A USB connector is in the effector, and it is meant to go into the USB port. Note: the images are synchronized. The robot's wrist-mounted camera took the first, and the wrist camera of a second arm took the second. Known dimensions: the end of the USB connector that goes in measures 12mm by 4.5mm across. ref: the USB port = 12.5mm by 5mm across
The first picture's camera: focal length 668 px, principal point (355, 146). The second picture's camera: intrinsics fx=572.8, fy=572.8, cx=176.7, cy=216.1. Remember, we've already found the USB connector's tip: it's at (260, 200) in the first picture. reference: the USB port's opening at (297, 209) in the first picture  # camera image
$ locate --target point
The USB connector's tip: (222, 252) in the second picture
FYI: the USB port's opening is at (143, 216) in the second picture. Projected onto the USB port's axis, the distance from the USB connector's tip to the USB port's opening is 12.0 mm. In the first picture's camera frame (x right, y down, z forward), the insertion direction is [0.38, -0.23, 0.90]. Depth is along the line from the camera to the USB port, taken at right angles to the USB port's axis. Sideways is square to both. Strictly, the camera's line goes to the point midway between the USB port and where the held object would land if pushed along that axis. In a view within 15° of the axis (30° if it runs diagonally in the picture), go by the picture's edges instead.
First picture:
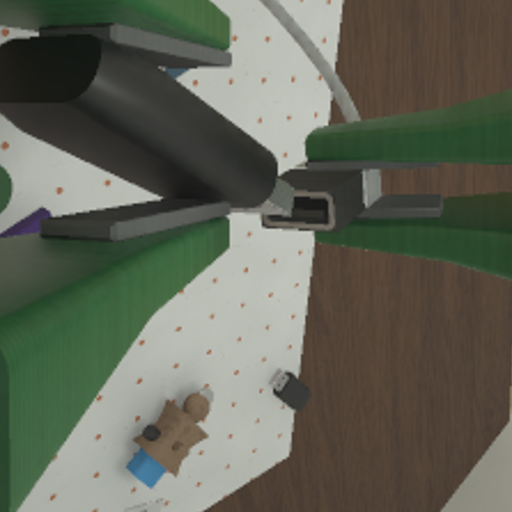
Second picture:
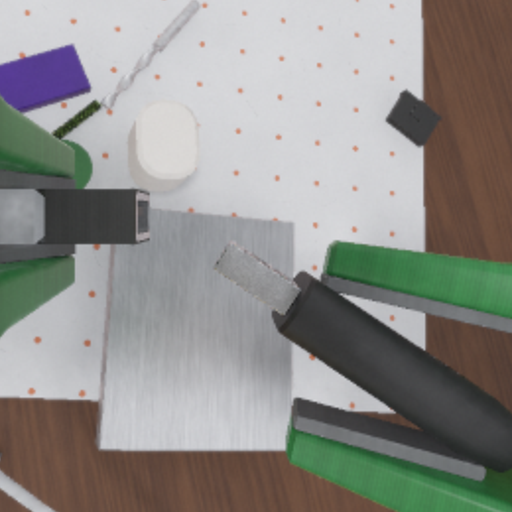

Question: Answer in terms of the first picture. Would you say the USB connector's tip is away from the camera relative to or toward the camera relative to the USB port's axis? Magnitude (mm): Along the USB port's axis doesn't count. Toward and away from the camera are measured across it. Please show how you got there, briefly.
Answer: The first picture: tip at (260, 200), USB port at (297, 209)
The second picture: tip at (222, 252), USB port at (143, 216)
Let g be the gap along the axis, d the offset away from the first picture's camera, and s the offset downward in the first picture
s ≈ -4.6 mm
In the first picture it looks 4.0 mm out along the axis: 0.55 g + 0.84 d + 0.03 s = 4.0
In the second picture it looks 11.9 mm out along the axis: 0.99 g + 0.13 d - 0.08 s = 11.9
Solving: g = 12.0 mm, d = -3.0 mm
Answer: toward, 3.0 mm

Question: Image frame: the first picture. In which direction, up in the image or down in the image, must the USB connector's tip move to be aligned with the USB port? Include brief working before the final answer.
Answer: Tip at (260, 200), USB port at (297, 209)
Gap along the axis ≈ 12.0 mm
Pushed straight in, it lands at (294, 180)
Its miss has a component of 25.8 px up in the image
Scale that way ≈ 5.62 px/mm
Offset = 25.8 / 5.62 = 4.6 mm
Answer: down

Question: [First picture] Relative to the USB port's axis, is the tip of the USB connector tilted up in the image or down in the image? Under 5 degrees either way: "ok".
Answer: down

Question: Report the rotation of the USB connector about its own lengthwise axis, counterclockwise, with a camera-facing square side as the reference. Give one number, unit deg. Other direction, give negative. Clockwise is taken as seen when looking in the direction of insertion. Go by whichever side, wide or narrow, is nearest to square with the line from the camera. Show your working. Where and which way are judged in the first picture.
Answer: Across its tip, its midline runs from (257, 214) to (263, 187)
Square to the camera, that would run from (253, 212) to (267, 188)
So it's rolled about 24° counterclockwise
Answer: 24

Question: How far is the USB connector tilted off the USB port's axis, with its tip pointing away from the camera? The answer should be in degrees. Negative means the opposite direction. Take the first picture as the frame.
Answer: 19

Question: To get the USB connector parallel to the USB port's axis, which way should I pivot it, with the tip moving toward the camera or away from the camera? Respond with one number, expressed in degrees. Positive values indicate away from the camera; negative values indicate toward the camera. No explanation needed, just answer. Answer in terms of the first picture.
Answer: -19
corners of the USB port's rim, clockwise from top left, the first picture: (265, 194), (327, 197), (329, 224), (267, 220)
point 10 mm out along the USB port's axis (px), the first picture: (269, 228)
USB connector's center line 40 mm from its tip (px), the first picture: (86, 97)
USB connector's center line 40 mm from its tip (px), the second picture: (453, 407)
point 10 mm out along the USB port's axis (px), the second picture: (208, 216)
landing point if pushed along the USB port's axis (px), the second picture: (143, 252)

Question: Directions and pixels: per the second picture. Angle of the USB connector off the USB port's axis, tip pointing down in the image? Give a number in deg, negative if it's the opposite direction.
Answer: -34

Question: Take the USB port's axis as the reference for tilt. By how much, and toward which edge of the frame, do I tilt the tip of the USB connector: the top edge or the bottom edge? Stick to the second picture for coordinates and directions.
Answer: 34° toward the bottom edge
